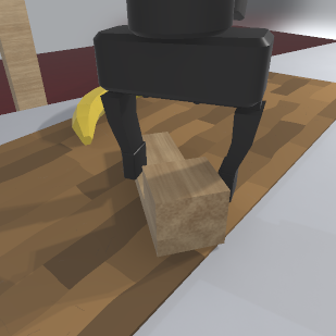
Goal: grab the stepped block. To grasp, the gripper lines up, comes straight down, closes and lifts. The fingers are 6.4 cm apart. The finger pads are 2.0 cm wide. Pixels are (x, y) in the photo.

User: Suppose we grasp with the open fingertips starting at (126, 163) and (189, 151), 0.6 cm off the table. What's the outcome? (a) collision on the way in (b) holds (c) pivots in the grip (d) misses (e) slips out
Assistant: b
